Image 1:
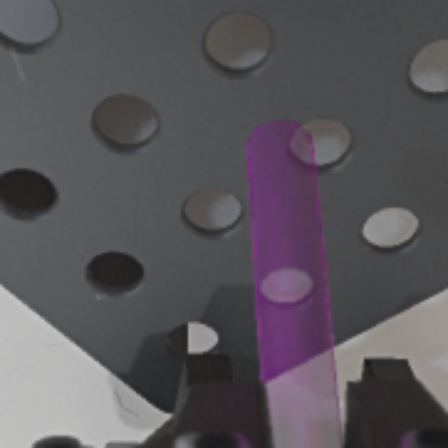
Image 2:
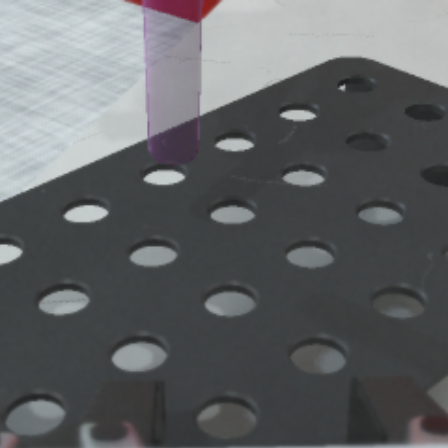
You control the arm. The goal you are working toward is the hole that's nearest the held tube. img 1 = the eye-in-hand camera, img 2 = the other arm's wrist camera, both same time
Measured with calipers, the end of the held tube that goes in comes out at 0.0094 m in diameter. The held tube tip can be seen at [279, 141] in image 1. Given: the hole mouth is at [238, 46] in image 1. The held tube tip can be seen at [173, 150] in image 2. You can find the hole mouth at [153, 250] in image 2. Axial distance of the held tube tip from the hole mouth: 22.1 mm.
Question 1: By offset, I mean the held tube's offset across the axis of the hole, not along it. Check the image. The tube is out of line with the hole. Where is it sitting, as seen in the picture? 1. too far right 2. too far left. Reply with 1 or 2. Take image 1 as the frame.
1
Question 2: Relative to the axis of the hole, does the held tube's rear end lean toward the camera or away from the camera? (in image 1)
away
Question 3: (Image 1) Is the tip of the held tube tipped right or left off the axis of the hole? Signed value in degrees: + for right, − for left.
0
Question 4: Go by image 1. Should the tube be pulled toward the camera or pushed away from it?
pulled
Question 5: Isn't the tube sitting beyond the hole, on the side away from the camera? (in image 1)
Yes
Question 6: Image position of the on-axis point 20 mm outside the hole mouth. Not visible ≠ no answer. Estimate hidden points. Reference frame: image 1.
[242, 124]
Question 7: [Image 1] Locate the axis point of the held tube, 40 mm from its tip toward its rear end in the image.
[299, 386]
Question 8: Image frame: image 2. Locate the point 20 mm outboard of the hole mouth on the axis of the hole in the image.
[146, 159]
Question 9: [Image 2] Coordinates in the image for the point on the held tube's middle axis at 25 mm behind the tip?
[172, 22]
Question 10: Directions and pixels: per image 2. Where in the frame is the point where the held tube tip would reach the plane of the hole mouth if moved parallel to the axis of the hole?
[178, 252]
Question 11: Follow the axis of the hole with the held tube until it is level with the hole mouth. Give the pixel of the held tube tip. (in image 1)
[272, 54]
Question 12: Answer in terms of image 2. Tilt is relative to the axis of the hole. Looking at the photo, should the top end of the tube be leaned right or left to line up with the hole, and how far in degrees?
Left, 2°
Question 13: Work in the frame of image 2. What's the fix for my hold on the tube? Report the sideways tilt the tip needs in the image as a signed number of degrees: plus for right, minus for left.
2°
